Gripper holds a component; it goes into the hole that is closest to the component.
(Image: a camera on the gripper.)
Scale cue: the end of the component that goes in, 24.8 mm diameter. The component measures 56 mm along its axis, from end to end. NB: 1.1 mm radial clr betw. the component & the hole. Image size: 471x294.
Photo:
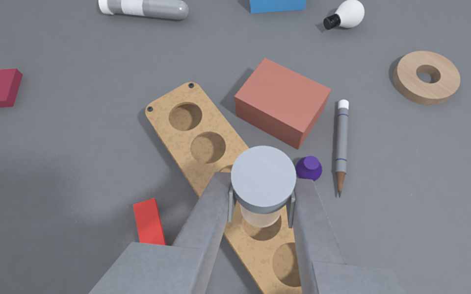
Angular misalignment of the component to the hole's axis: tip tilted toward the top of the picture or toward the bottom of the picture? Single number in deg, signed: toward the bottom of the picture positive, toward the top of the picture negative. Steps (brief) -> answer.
Tip at (260, 207)
50 mm back along its center line: (263, 179)
If it were straight, that would be at (263, 179)
The difference has a component of 0.2 px toward the top of the picture
At about 2.0 px/mm, that's 0.2 / 2.0 = 0.1 mm
Its top leans asin(0.1 / 50) = 0° that way
So: 0

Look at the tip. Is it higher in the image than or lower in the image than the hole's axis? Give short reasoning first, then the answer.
Tip at (260, 207), hole at (261, 220)
Gap along the axis ≈ 23.8 mm
Pushed straight in, it lands at (260, 216)
Its miss has a component of 3.8 px toward the top of the picture
Scale that way ≈ 1.47 px/mm
Offset = 3.8 / 1.47 = 2.6 mm
So: Higher

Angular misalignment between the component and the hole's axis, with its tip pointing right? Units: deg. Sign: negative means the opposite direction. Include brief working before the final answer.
Tip at (260, 207)
50 mm back along its center line: (263, 179)
If it were straight, that would be at (263, 179)
The difference has a component of 0.1 px left
At about 2.12 px/mm, that's 0.1 / 2.12 = 0.0 mm
Its top leans asin(0.0 / 50) = 0° that way
So: 0
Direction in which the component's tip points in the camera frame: [0.05, 0.43, 0.90]
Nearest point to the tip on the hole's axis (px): (262, 211)
